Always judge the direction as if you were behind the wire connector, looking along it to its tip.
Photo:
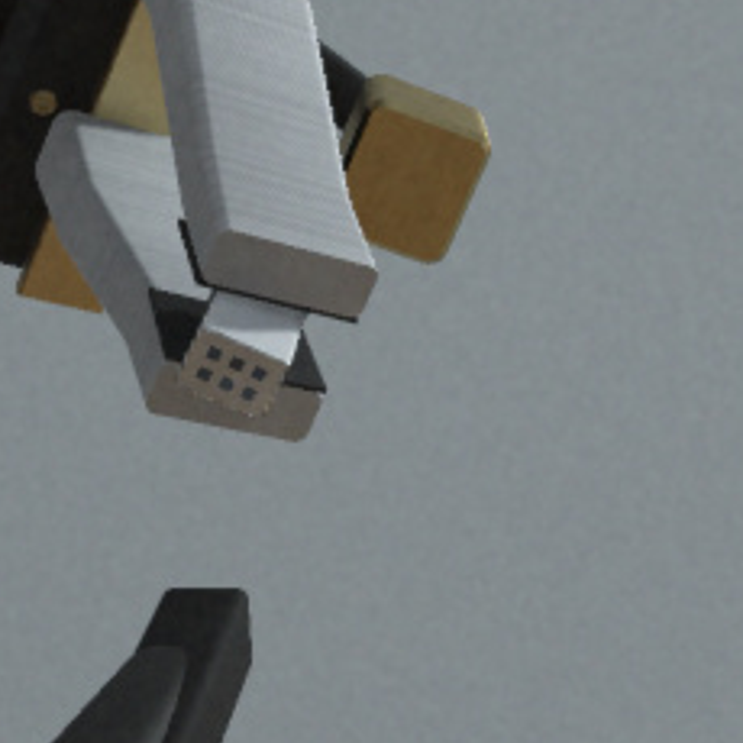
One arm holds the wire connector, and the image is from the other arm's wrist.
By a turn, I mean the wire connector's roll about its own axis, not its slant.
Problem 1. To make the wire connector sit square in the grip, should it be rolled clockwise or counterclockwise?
clockwise
